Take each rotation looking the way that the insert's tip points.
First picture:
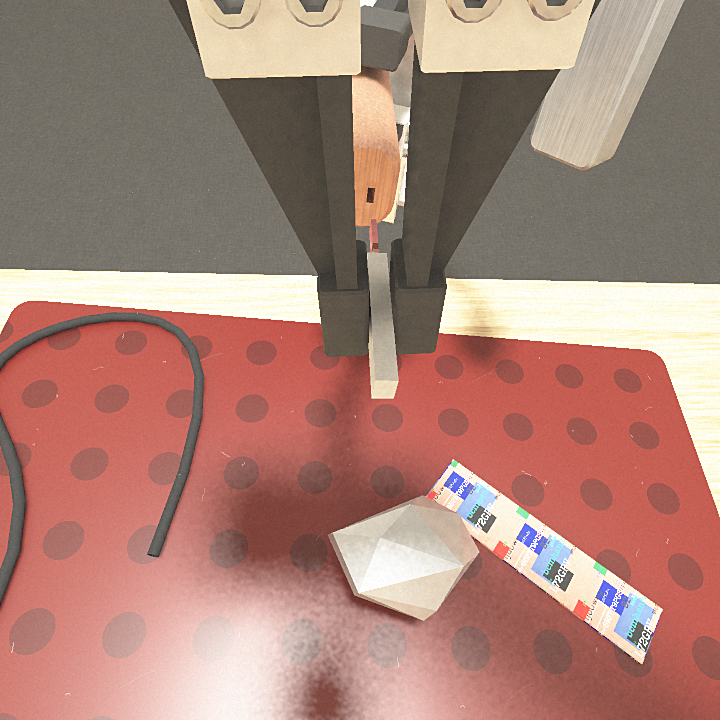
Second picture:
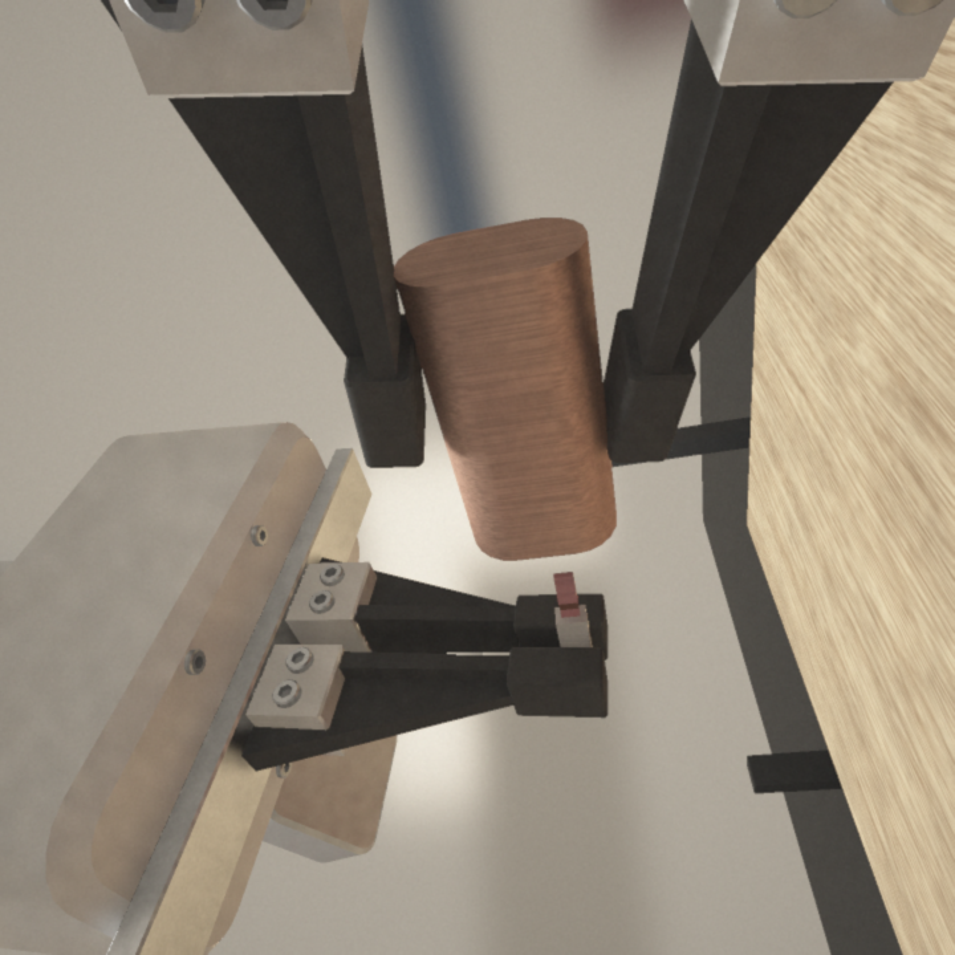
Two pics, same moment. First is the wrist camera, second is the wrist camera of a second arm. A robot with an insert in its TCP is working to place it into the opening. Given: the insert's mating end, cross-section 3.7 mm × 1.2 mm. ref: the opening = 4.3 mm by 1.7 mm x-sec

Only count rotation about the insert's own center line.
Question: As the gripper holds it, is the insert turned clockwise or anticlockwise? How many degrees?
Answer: Clockwise, 6°
